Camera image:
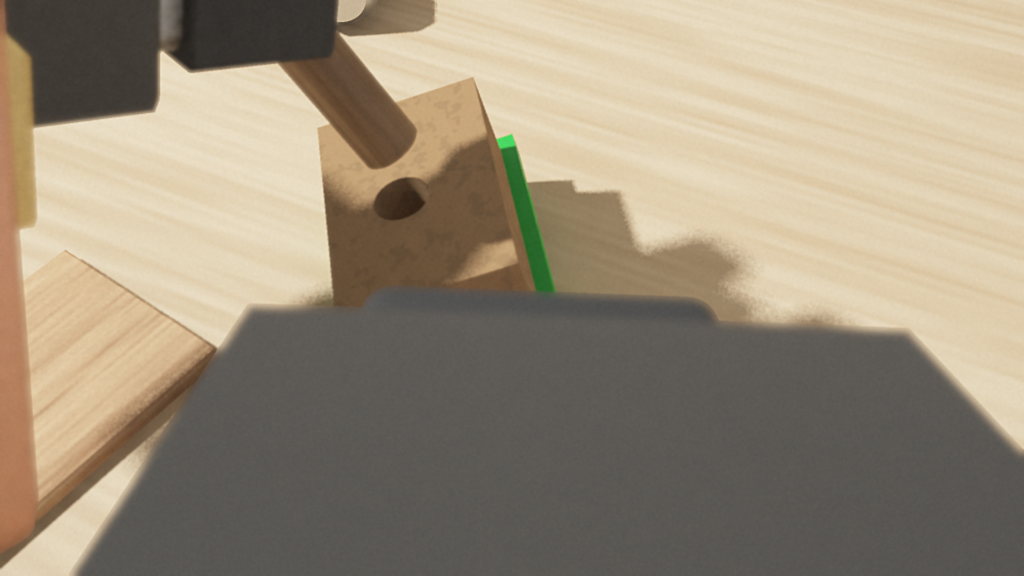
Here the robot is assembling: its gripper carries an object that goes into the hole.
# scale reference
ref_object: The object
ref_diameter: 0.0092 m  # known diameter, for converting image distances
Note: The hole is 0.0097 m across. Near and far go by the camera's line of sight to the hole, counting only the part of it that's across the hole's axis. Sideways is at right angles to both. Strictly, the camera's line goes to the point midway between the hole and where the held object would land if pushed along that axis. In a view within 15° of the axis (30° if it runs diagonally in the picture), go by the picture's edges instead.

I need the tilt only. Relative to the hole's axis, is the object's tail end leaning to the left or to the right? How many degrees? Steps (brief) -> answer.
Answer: Tip at [393, 148]
10 mm back along its center line: [351, 99]
If it were straight, that would be at [369, 98]
The difference has a component of 16.6 px to the left
At about 7.06 px/mm, that's 16.6 / 7.06 = 2.4 mm
Its tail end leans asin(2.4 / 10) = 14° that way, so its tip points to the right
=> left, 14°

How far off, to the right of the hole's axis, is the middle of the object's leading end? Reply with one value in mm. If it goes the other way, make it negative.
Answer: +2.2

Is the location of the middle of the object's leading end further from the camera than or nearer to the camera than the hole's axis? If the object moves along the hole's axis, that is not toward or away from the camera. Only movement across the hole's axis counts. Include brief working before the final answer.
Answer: Tip at [393, 148], hole at [401, 198]
Gap along the axis ≈ 18.7 mm
Pushed straight in, it lands at [432, 231]
Its miss has a component of 43.2 px nearer to the camera
Scale that way ≈ 4.22 px/mm
Offset = 43.2 / 4.22 = 10.2 mm
=> nearer

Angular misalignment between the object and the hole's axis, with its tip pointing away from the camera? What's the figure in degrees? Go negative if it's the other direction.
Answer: -15
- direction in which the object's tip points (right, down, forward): [0.54, 0.64, 0.55]
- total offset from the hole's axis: 10.5 mm
